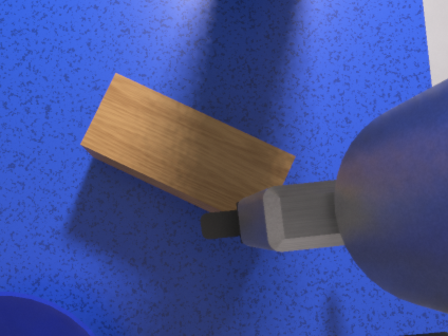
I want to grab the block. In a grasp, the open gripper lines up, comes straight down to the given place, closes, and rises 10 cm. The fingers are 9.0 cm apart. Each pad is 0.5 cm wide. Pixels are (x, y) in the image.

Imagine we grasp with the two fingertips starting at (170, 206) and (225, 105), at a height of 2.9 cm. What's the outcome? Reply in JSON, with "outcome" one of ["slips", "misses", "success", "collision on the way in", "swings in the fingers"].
{"outcome": "success"}
